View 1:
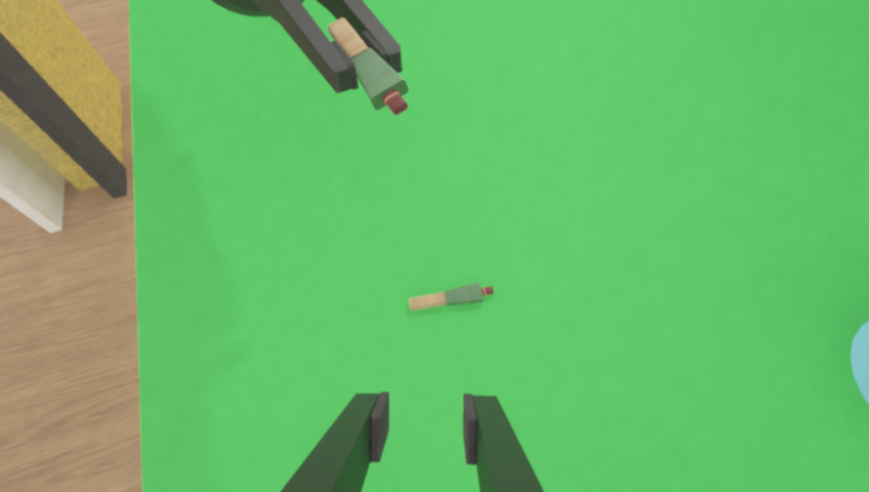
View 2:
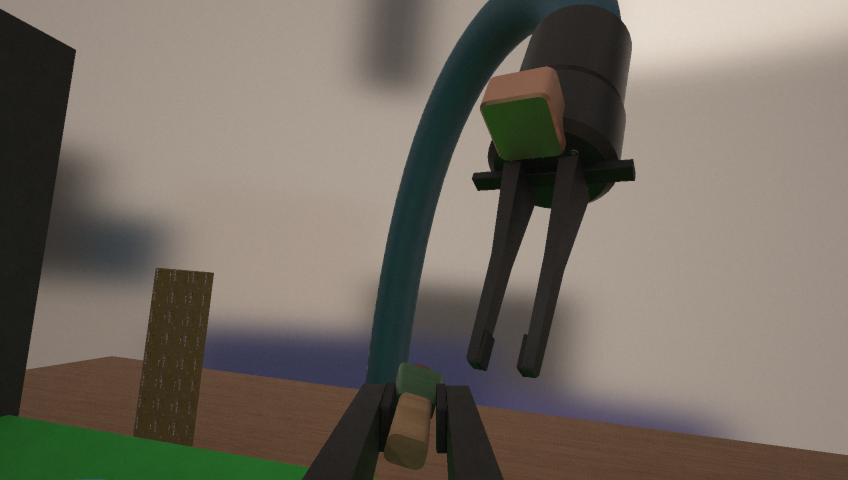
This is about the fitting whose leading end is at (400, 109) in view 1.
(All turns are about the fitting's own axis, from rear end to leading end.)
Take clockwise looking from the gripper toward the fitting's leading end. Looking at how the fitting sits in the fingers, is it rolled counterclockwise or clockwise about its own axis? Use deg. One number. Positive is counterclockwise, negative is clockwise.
-15
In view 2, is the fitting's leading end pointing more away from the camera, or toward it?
Away
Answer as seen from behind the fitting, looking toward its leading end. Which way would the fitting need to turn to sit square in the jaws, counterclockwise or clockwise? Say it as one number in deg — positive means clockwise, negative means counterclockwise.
-15
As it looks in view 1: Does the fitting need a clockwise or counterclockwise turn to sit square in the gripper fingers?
Clockwise
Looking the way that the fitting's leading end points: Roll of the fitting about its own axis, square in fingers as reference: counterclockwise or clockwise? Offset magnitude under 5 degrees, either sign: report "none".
Clockwise
